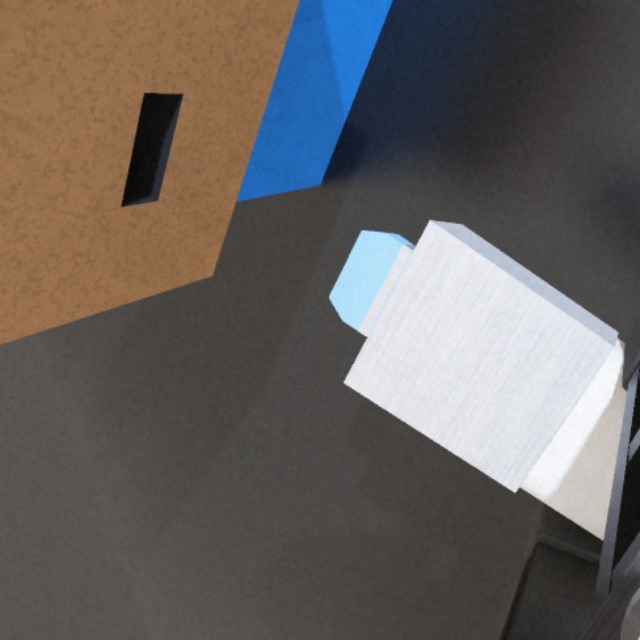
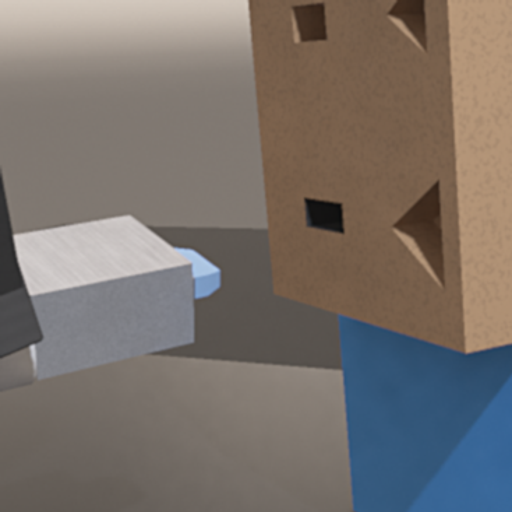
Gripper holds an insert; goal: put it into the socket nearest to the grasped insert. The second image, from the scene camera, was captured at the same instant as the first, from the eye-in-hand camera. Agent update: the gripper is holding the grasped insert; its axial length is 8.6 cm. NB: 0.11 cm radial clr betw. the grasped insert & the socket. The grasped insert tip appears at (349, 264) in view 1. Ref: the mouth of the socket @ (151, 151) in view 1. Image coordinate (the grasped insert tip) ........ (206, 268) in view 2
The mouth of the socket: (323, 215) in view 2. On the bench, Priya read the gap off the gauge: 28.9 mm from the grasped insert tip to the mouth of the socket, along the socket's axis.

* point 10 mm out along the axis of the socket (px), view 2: (283, 220)
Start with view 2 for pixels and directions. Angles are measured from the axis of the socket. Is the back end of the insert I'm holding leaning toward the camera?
Yes.
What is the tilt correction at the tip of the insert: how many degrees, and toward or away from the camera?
3° toward the camera
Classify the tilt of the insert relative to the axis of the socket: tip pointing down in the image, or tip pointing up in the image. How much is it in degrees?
up, 3 degrees
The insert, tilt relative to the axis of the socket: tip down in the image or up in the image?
up
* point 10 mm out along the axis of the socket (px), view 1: (211, 197)
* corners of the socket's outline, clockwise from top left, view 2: (304, 197), (342, 203), (344, 234), (306, 226)
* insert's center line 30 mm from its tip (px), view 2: (66, 296)
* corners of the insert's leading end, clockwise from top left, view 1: (362, 230), (371, 230), (338, 295), (328, 297)
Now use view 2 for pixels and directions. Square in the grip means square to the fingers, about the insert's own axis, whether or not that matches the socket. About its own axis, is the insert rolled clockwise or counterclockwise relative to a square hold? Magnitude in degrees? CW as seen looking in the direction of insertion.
clockwise, 15 degrees
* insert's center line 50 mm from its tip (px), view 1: (609, 437)
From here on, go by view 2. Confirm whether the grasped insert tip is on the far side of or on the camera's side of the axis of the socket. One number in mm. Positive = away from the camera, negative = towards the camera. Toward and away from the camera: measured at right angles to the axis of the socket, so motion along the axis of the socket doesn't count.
0.3
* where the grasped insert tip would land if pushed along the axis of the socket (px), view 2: (328, 249)
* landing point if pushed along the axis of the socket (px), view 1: (192, 142)
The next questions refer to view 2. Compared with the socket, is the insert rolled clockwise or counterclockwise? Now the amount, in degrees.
clockwise, 15 degrees
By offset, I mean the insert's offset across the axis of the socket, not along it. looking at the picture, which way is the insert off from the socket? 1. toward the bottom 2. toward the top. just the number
1
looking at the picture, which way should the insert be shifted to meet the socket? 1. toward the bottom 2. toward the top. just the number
2
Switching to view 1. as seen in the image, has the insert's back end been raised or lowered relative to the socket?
it's been raised.
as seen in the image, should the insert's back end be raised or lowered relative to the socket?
it should be lowered.
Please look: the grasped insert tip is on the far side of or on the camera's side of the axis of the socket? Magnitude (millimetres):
far side, 5.8 mm
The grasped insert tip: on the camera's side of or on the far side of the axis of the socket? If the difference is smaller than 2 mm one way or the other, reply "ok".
far side
